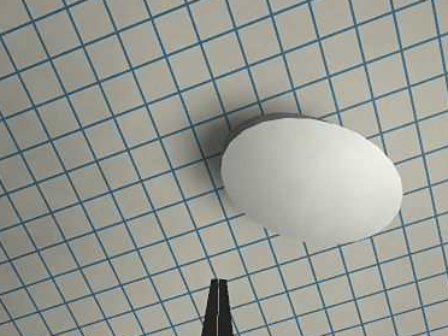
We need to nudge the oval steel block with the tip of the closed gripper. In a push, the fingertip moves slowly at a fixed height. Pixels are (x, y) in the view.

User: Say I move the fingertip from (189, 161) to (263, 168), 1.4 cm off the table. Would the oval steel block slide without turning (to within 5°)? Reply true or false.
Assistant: true
